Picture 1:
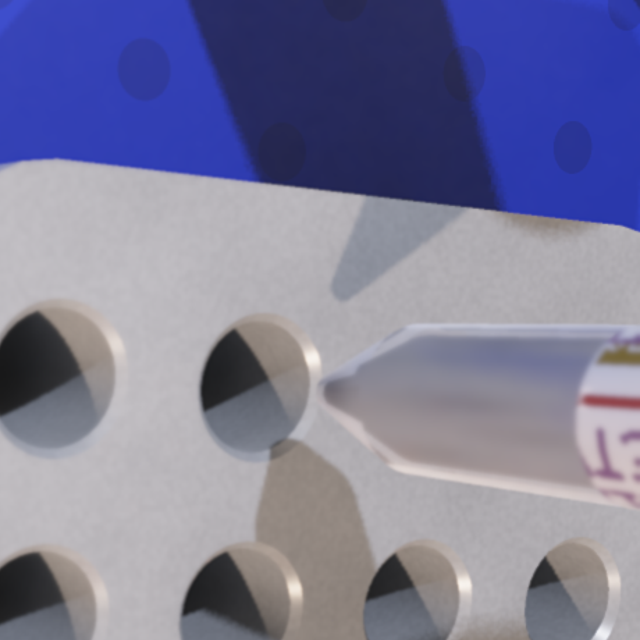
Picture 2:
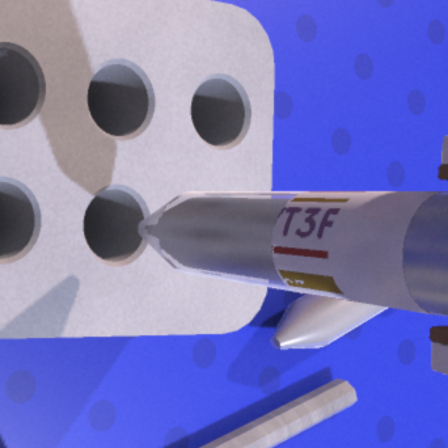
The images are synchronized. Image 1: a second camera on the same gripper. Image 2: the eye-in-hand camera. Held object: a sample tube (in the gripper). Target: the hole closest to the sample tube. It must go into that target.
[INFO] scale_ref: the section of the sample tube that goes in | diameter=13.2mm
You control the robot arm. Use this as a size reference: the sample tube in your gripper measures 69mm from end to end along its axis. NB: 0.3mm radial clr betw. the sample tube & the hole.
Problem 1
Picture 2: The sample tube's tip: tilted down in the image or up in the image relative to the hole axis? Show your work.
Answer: Tip at [145, 228]
30 mm back along its center line: [284, 240]
If it were straight, that would be at [282, 230]
The difference has a component of 10.1 px down in the image
At about 7.44 px/mm, that's 10.1 / 7.44 = 1.4 mm
Its rear end leans asin(1.4 / 30) = 3° that way, so its tip points up in the image
Final answer: up
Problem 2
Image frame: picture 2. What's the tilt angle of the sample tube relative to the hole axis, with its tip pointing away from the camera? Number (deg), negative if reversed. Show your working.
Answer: If it were straight, the sample tube would be seen about 36° from end-on
It's seen about 37° from end-on
Its rear end leans 37 - 36 = 1° farther from the camera, so its tip points closer to the camera
Final answer: -1
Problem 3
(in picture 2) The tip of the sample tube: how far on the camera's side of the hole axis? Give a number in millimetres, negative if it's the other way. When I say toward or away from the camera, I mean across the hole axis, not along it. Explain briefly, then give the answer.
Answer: Picture 2: tip at [145, 228], hole at [117, 225]
Picture 1: tip at [329, 392], hole at [261, 388]
Let g be the gap along the axis, d the offset away from picture 2's camera, and s the offset downward in picture 2
s ≈ 0.5 mm
In picture 2 it looks 4.9 mm out along the axis: 0.56 g + 0.83 d = 4.9
In picture 1 it looks 6.3 mm out along the axis: 0.61 g - 0.79 d - 0.09 s = 6.3
Solving: g = 9.6 mm, d = -0.6 mm
Final answer: +0.6
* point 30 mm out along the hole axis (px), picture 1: [490, 423]
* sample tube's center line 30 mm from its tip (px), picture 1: [596, 413]
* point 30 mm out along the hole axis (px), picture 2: [234, 225]
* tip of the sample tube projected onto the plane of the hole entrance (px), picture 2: [114, 228]
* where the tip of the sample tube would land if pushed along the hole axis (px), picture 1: [267, 382]
